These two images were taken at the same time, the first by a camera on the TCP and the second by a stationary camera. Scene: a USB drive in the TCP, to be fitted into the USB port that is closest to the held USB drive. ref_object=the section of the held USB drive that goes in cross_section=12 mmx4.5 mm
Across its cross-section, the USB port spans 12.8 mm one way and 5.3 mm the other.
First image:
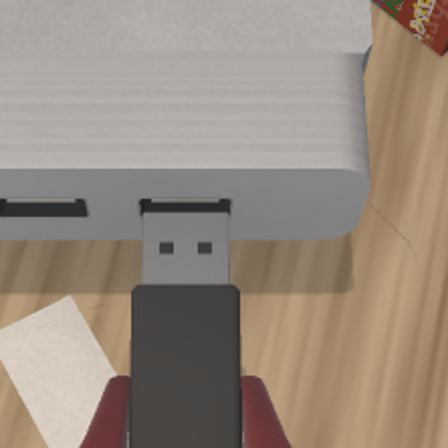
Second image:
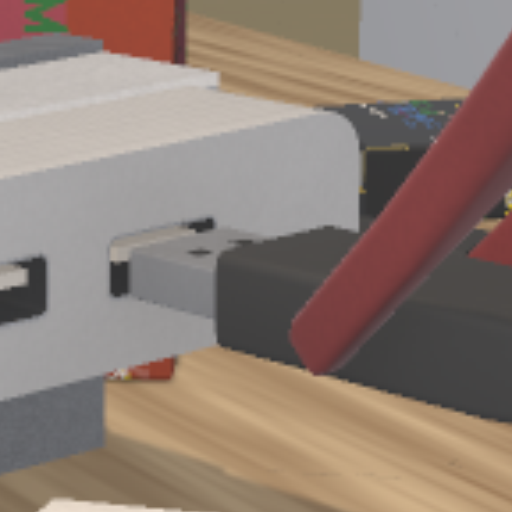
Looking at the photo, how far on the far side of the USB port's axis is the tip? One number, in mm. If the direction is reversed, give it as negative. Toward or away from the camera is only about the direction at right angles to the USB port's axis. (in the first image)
+0.1
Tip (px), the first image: [185, 219]
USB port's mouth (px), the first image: [185, 208]
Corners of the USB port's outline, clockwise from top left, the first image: [139, 198], [231, 198], [229, 217], [140, 217]
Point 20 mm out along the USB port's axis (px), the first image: [185, 338]
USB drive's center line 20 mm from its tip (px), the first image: [185, 350]
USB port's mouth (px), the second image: [163, 257]
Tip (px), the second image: [177, 261]
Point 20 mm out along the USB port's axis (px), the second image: [323, 297]
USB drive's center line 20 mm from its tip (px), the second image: [338, 301]
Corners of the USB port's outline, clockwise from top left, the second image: [110, 240], [214, 217], [214, 273], [110, 298]
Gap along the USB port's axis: 1.8 mm
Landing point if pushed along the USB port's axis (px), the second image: [163, 258]
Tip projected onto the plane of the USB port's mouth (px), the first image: [185, 208]
